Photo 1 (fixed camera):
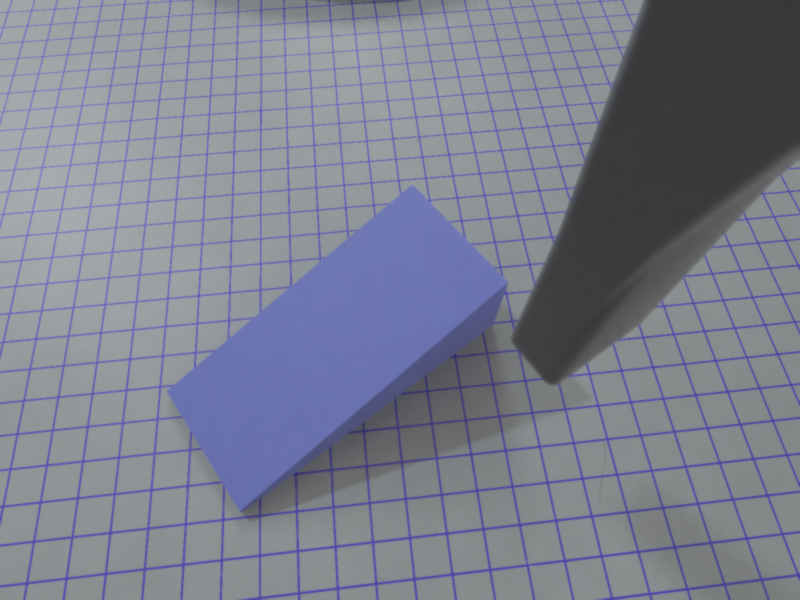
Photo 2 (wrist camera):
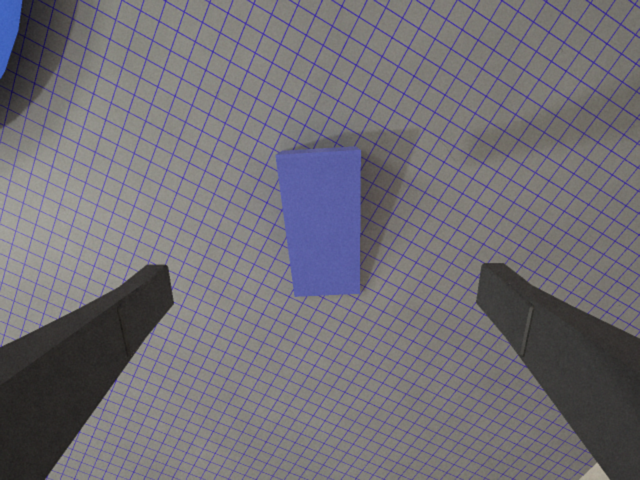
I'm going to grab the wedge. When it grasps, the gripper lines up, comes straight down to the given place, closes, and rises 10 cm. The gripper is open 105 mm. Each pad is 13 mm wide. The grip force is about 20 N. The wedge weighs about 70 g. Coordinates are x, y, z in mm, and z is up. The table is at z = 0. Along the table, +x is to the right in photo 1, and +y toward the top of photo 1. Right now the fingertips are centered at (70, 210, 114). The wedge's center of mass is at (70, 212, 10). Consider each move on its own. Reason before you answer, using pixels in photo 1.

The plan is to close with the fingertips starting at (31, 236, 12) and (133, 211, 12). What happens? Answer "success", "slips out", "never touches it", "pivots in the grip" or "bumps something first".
Open fingertips: (255, 258) and (562, 323)
Their height above the table: 12 mm
Way in: clear.
The fingers overlap it by 19 mm from their tips.
Width at the pads: 60 mm
Once gripped, the pads press on it about 15° from head-on.
Weight: about 70 g
Center of mass: (367, 322), 20 mm horizontally from the middle of where it's gripped
The pads can hold that.
Answer: success

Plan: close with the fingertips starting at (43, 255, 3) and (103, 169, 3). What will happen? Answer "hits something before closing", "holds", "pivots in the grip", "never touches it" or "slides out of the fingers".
Open fingertips: (298, 225) and (473, 461)
Their height above the table: 3 mm
Way in: clear.
The fingers overlap it by 21 mm from their tips.
Width at the pads: 45 mm
Once gripped, the pads press on it head-on.
Weight: about 70 g
Center of mass: (367, 322), 2 mm horizontally from the middle of where it's gripped
The pads can hold that.
Answer: holds

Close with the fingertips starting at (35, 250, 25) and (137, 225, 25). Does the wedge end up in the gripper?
Open fingertips: (262, 200) and (578, 267)
Their height above the table: 25 mm
Way in: clear.
The fingers overlap it by 6 mm from their tips.
They meet a corner or a slope.
That's too steep for friction to hold.
Answer: No

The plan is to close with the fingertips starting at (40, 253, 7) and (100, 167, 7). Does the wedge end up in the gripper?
Open fingertips: (286, 222) and (464, 465)
Their height above the table: 7 mm
Way in: clear.
The fingers overlap it by 15 mm from their tips.
Width at the pads: 45 mm
Once gripped, the pads press on it head-on.
Weight: about 70 g
Center of mass: (367, 322), 2 mm horizontally from the middle of where it's gripped
The pads can hold that.
Answer: Yes.
